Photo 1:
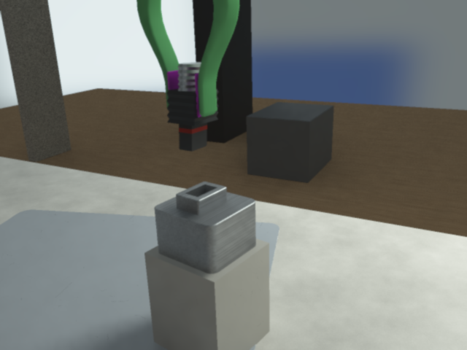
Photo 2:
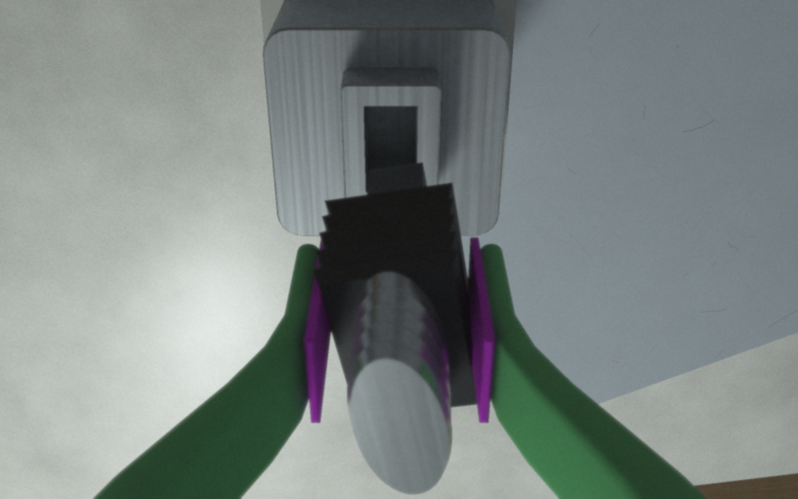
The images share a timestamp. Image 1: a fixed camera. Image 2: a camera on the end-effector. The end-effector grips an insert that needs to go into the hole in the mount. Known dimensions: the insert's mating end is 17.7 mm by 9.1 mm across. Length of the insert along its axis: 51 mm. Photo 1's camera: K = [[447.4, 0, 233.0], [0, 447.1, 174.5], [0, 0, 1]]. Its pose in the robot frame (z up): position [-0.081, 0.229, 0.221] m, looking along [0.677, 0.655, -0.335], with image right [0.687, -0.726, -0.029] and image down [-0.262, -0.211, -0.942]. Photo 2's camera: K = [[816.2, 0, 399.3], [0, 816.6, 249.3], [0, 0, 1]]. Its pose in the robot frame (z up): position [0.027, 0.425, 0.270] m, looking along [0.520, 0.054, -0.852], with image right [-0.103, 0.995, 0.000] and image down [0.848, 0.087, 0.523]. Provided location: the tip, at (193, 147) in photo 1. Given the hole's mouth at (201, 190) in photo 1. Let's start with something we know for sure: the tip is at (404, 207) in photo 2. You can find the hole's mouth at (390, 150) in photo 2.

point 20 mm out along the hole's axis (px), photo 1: (199, 160)
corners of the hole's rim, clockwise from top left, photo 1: (184, 193), (204, 184), (217, 187), (197, 197)
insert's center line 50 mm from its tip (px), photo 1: (193, 65)
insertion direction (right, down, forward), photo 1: [0.03, 0.94, 0.34]
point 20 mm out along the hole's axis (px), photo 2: (389, 196)
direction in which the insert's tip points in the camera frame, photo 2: [0.02, -0.58, 0.81]
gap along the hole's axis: 29 mm
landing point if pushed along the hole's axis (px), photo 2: (404, 140)
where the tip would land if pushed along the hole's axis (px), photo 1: (195, 190)
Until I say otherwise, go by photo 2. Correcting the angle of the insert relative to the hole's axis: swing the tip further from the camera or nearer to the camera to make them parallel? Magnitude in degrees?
further, 4 degrees
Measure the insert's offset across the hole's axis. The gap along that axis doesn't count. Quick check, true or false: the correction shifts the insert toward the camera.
False
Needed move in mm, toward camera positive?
-2 mm
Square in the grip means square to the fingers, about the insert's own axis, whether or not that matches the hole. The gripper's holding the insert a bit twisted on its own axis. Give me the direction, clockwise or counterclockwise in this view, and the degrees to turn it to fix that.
Clockwise, 10°
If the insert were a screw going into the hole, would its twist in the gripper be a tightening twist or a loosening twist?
It would be a loosening twist of 10 degrees.
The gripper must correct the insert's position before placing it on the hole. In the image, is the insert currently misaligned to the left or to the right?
To the right
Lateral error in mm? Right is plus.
3 mm
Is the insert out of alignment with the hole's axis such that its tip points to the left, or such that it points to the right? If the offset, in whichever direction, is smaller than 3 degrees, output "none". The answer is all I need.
none
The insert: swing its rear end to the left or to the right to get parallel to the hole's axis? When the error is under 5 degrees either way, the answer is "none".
none
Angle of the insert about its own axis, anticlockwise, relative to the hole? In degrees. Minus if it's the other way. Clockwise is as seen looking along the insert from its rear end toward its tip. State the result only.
10
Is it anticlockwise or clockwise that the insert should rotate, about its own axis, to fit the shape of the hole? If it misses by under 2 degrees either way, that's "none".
clockwise
